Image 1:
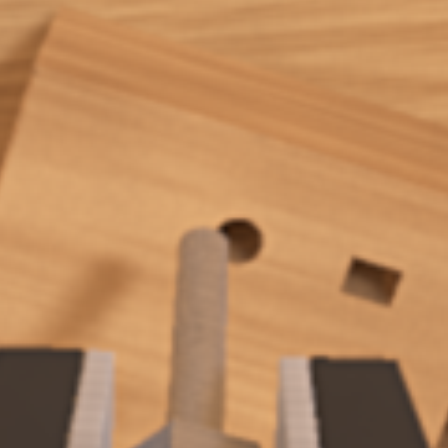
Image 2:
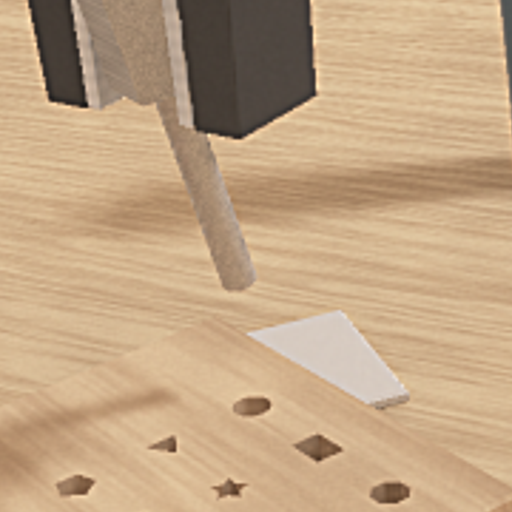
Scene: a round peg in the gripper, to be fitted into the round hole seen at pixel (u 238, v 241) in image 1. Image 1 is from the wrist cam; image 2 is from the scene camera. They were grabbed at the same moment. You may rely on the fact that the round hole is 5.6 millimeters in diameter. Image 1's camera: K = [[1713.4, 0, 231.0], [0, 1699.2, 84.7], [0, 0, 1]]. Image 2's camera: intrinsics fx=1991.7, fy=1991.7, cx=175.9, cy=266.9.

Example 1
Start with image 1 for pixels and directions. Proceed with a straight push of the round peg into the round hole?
No. Swing the round peg's rear end 14° towards the camera, pivoting on its tip. Move the round peg 3.7 mm right and 5.2 mm away from the camera. Then push it straight in.
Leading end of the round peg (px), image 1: [203, 247]
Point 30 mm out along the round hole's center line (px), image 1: [241, 346]
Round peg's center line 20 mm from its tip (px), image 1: [197, 370]
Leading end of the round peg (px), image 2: [239, 280]
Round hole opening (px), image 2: [251, 406]
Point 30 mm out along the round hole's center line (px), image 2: [226, 214]
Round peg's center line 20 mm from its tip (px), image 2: [198, 167]
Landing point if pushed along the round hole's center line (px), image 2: [253, 383]
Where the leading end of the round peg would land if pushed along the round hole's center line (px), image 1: [204, 196]

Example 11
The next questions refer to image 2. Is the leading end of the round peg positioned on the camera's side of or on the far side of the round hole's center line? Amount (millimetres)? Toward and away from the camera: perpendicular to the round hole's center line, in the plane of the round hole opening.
6.4 mm to the far side

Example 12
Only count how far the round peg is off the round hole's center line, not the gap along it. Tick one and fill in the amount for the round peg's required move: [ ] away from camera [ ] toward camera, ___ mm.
Toward camera, 6.4 mm
